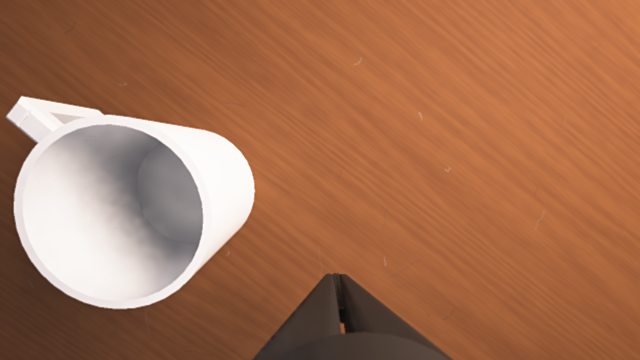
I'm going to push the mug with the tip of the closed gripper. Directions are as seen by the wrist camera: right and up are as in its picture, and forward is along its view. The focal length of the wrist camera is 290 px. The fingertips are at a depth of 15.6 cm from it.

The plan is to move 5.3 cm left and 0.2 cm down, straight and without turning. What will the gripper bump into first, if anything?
Nothing

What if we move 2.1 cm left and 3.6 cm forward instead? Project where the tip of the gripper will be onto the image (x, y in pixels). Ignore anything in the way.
[301, 260]

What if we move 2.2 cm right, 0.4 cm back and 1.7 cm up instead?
[377, 248]

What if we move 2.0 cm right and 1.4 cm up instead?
[373, 252]

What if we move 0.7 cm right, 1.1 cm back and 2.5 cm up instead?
[350, 236]

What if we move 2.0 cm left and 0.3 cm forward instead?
[299, 277]

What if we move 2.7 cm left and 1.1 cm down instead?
[285, 300]
